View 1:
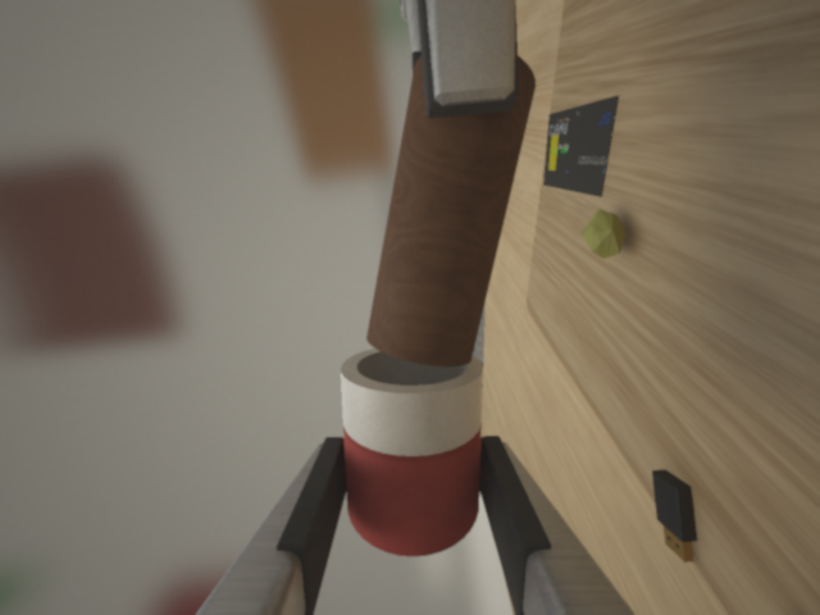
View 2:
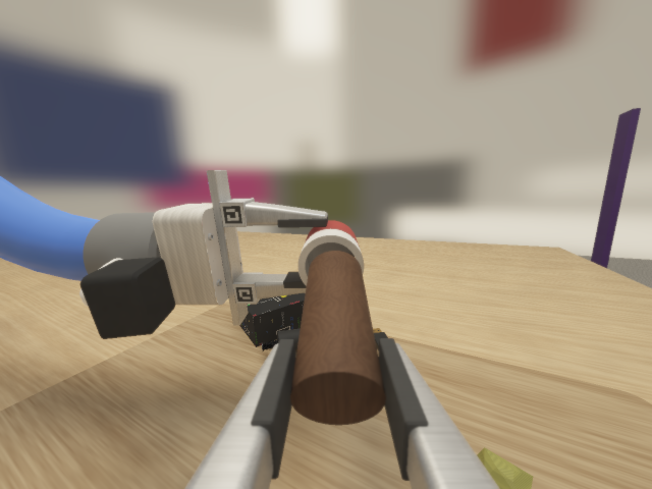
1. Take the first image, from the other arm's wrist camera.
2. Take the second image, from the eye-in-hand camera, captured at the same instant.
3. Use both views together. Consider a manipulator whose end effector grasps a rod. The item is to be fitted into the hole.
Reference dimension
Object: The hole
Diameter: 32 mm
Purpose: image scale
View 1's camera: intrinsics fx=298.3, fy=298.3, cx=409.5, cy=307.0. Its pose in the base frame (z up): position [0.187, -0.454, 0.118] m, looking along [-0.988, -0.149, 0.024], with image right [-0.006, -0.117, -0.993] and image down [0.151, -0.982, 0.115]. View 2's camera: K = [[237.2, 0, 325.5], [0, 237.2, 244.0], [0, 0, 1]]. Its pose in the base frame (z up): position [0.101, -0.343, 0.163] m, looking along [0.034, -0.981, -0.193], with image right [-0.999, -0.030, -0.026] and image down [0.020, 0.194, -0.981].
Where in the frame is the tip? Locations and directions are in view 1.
(419, 346)

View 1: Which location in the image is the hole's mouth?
(411, 363)

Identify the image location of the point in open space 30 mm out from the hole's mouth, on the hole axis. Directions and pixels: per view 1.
(410, 259)

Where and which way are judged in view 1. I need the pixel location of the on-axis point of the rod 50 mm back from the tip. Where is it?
(454, 172)

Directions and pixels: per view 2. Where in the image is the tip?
(335, 273)

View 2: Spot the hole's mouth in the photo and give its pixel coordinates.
(330, 267)

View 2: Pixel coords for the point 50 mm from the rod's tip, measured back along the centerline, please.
(336, 344)

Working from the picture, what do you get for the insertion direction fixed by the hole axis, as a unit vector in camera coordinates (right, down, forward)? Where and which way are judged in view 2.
[0.03, -0.30, 0.95]

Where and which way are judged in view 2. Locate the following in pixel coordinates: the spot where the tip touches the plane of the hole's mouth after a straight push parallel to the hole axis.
(334, 270)

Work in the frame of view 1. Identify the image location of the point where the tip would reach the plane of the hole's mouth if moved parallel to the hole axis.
(419, 360)

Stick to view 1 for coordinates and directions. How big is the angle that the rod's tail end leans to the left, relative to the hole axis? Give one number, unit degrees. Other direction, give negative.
-12

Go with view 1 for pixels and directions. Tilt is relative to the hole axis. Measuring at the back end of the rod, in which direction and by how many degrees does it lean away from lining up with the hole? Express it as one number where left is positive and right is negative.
-12°

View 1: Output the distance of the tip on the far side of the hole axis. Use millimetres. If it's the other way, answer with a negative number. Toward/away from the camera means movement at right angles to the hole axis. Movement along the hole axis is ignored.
2.5

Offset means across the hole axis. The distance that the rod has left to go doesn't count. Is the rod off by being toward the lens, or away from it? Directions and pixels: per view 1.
Away from the lens, 2.5 mm.

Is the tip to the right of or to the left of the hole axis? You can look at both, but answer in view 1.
right

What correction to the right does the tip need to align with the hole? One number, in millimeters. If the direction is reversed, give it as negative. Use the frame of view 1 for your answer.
-2.2
